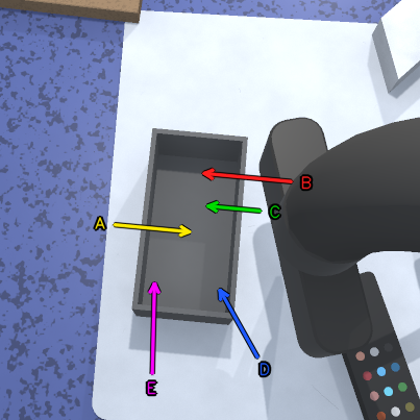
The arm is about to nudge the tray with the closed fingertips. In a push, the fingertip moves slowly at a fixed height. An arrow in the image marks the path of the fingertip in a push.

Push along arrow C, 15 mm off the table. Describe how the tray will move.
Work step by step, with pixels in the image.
The push goes from [259, 210] to [208, 206].
In the image, it goes mostly left.
The center of mass is at [191, 229].
The push's line passes above the center of mass.
Pushing left, above the center of mass, turns it counterclockwise.
Answer: It slides, and turns counterclockwise by about 20° (seen from above).
